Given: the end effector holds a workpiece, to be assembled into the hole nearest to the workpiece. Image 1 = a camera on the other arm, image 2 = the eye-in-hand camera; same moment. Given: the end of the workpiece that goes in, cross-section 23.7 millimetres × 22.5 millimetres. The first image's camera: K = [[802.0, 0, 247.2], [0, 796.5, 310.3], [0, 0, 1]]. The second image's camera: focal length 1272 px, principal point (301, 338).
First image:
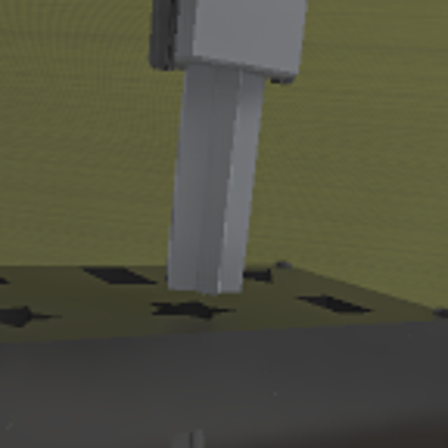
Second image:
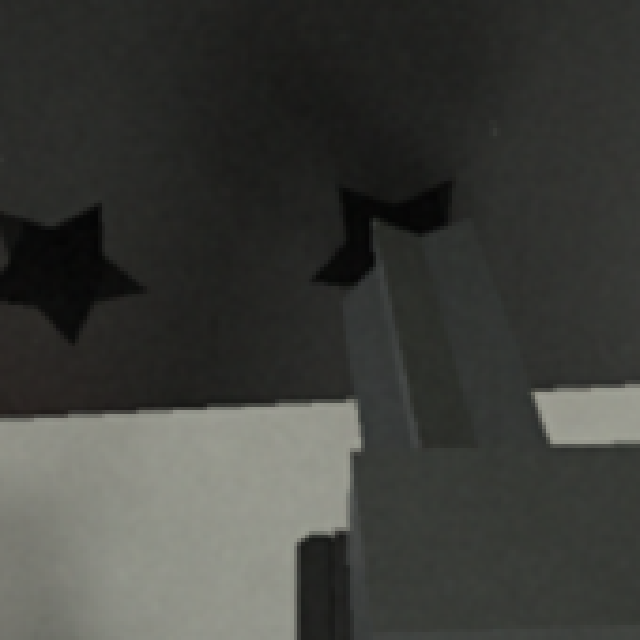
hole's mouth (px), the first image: (188, 309)
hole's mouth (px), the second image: (396, 251)
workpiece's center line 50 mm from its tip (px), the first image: (217, 117)
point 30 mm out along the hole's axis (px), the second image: (412, 356)
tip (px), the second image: (418, 277)
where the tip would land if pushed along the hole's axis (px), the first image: (198, 309)
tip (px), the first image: (199, 287)

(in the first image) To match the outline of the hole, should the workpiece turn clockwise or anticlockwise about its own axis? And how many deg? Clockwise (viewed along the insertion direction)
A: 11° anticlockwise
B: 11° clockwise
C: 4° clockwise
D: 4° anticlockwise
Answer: D

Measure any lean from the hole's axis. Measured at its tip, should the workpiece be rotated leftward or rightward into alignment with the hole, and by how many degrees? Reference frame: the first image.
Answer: Rightward, 2°

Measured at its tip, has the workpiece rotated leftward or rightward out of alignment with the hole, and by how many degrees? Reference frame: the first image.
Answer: Leftward, 2°

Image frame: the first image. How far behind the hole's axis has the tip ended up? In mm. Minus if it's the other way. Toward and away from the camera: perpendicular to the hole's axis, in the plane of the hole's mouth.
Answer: 0.4

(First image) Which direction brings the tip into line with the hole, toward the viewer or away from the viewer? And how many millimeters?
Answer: toward, 0.4 mm
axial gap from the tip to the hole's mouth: 6.7 mm
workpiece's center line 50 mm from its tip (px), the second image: (470, 482)

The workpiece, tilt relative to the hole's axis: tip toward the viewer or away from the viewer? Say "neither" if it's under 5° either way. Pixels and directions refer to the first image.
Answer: neither

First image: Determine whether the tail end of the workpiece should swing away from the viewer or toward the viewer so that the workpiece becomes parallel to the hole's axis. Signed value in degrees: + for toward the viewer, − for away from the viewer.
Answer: 1
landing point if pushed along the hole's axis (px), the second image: (415, 256)
